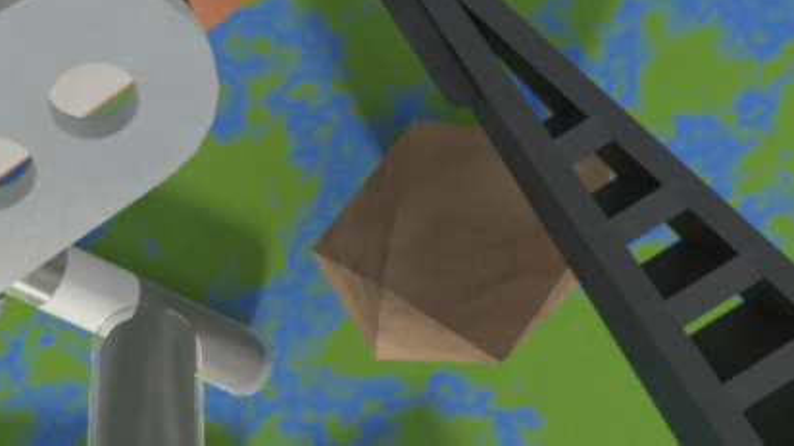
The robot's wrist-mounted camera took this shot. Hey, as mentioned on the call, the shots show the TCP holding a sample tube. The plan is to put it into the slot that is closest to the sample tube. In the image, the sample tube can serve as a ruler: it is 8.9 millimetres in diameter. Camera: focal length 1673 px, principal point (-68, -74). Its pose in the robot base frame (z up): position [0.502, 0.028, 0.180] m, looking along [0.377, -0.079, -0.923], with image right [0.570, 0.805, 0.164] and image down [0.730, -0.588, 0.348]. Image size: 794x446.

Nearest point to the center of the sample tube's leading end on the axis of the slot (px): (145, 358)
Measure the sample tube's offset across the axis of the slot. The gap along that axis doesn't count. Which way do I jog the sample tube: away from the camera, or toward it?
away
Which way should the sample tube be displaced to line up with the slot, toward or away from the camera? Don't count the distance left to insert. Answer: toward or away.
away
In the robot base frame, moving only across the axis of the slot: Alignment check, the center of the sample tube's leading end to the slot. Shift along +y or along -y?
-y
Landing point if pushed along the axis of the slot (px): (94, 86)
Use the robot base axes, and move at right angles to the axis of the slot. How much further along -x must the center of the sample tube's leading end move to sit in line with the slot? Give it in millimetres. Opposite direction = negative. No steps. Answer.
-1.5
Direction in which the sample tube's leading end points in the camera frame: [0.12, -0.47, 0.88]
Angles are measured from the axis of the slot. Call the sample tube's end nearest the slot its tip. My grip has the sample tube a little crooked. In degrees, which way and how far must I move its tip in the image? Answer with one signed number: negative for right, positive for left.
8°
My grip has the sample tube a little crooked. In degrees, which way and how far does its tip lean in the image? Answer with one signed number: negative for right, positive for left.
-8°
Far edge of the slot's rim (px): (101, 138)
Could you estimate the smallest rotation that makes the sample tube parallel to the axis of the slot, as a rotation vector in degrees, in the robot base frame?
[-7, 4, 1]
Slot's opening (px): (93, 101)
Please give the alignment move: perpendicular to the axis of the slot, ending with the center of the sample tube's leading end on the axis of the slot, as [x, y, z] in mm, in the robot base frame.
[1.5, -1.0, -0.2]
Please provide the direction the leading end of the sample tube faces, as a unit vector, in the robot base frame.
[0.06, 0.30, -0.95]
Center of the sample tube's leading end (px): (146, 341)
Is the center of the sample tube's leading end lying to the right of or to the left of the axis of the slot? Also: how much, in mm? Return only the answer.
Right, 0.4 mm
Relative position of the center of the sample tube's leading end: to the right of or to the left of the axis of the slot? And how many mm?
Right, 0.4 mm
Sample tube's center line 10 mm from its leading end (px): (145, 430)
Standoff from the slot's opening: 38.3 mm
